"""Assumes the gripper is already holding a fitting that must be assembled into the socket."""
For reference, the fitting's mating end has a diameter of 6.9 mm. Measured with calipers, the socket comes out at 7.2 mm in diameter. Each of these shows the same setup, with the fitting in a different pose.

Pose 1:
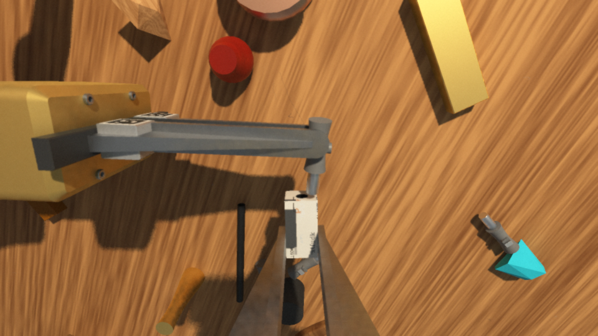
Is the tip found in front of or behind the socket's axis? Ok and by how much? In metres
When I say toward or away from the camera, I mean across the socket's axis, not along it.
In front, 0.0062 m

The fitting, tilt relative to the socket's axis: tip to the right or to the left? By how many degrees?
Left, 6°

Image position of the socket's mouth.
(301, 196)

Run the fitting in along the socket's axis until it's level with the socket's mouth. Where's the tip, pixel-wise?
(312, 200)

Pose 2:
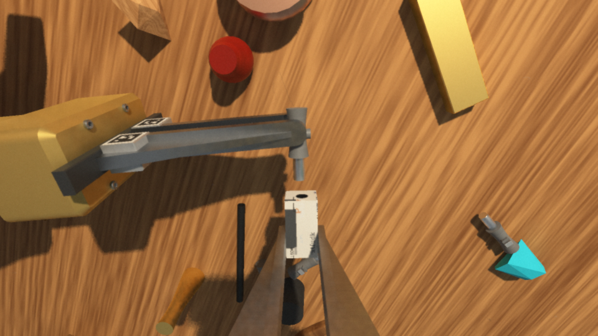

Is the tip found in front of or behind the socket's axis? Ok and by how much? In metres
Behind, 0.0042 m

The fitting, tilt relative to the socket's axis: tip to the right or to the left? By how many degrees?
Right, 1°

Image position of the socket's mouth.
(301, 196)

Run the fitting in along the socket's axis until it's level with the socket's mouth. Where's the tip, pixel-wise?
(299, 193)

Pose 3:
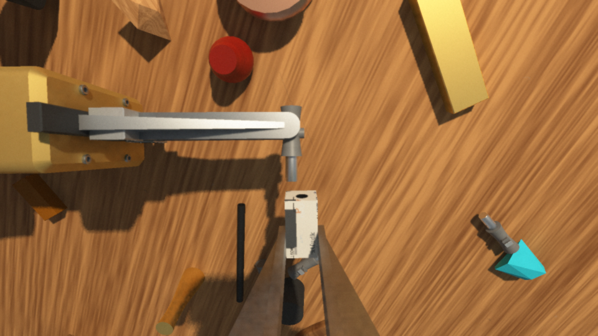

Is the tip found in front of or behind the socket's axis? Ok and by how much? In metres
In front, 0.0035 m

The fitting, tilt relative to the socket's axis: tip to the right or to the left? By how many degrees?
Left, 1°

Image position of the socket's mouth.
(301, 196)

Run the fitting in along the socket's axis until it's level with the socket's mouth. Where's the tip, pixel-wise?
(292, 198)

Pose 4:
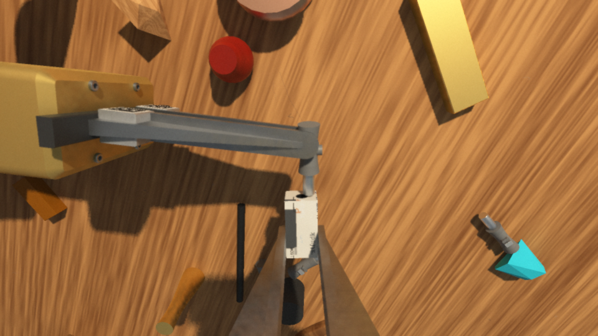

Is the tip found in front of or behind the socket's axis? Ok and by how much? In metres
Behind, 0.0001 m

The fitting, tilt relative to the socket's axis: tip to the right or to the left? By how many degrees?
0°

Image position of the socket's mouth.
(301, 196)

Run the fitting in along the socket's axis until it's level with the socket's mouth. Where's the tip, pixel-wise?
(308, 195)

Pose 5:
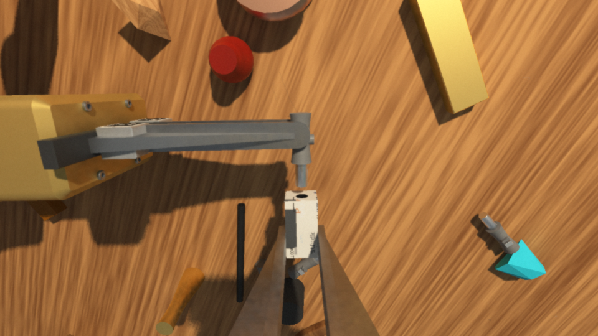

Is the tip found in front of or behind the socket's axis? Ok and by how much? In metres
0.0000 m

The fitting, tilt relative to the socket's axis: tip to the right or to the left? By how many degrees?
0°

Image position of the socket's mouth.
(301, 196)

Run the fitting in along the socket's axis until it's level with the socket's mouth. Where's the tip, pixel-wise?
(301, 196)

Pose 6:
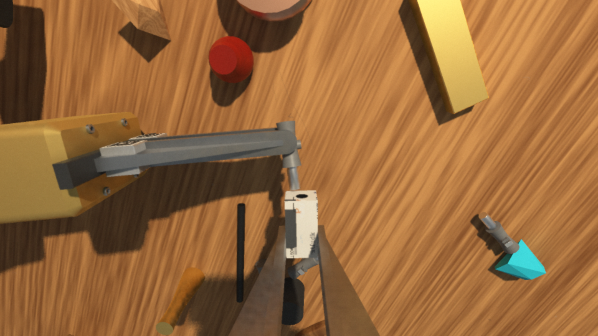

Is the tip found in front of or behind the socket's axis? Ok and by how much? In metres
Behind, 0.0099 m

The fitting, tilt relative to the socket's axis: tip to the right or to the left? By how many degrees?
Right, 7°

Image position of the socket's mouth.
(301, 196)

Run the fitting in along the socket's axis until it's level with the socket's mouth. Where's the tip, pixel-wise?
(295, 190)
